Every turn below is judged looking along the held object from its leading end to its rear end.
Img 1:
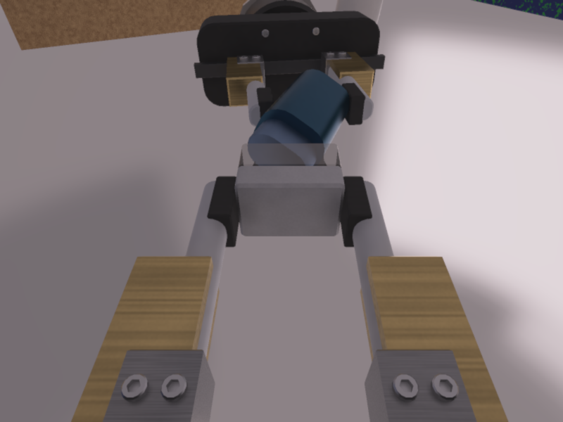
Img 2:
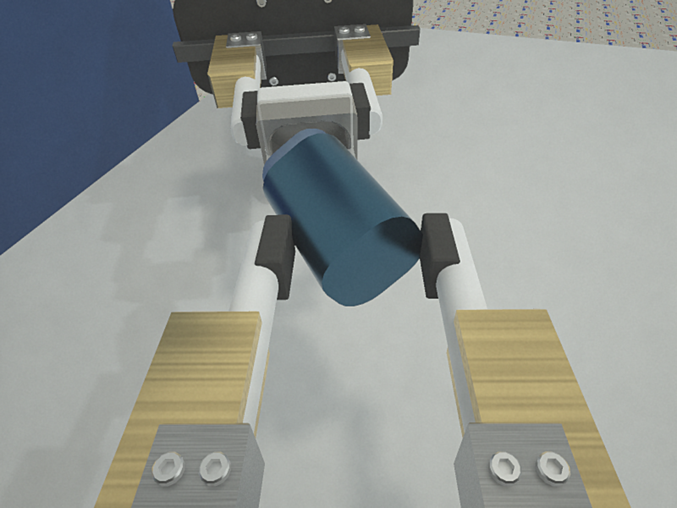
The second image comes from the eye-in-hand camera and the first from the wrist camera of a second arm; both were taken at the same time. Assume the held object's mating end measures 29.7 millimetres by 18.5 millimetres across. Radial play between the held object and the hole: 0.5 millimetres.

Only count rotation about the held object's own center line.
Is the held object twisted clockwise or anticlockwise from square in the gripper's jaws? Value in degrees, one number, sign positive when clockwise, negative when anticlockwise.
28
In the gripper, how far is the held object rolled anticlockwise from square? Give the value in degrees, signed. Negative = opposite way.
-28
